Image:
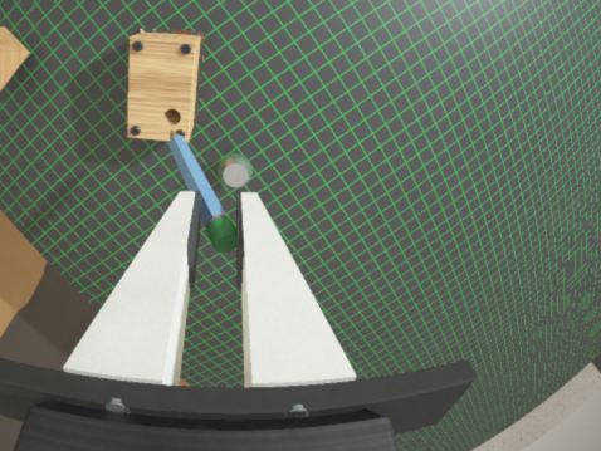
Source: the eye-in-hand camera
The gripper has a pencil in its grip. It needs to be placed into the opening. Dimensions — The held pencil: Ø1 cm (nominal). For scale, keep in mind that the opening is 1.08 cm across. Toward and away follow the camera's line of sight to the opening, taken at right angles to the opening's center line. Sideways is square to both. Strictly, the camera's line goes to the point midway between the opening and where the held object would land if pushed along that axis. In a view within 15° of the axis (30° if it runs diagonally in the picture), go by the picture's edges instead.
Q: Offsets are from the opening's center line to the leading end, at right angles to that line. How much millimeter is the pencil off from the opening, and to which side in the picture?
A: 2.9 mm to the right
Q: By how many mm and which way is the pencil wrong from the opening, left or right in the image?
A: 2.9 mm right
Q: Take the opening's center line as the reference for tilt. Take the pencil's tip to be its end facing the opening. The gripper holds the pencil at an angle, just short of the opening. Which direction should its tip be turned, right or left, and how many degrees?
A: Right, 19 degrees
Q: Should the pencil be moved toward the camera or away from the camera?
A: toward the camera
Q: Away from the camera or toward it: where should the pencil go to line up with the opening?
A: Toward it
